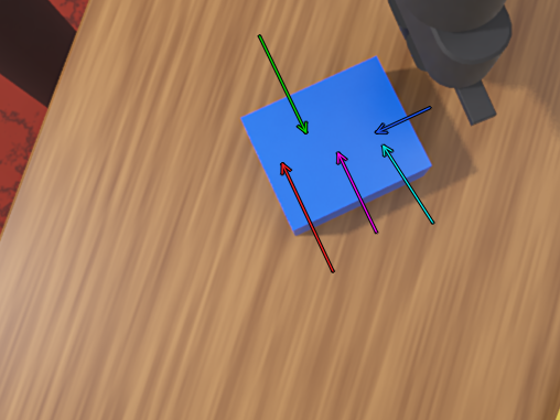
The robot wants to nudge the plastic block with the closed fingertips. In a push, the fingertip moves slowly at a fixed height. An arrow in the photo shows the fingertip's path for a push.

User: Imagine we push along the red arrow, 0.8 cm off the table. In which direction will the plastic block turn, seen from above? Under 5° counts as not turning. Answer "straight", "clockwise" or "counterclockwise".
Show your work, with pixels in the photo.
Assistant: The push goes from [332, 271] to [282, 164].
In the photo, it goes mostly up.
The center of mass is at [334, 148].
The push's line passes left of the center of mass.
Pushing up, left of the center of mass, turns it clockwise.
Answer: clockwise
